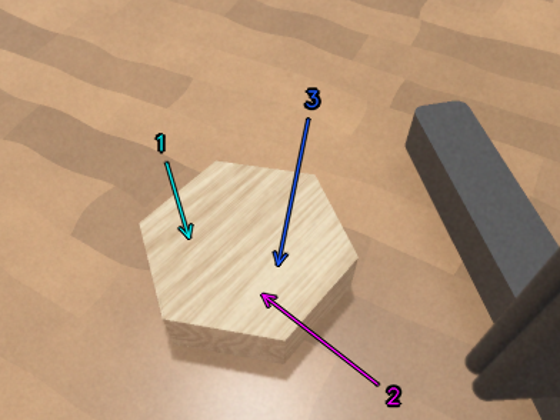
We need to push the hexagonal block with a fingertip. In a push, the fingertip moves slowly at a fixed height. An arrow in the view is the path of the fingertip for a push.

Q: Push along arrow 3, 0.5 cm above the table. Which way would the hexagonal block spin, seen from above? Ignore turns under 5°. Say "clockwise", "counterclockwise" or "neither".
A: clockwise
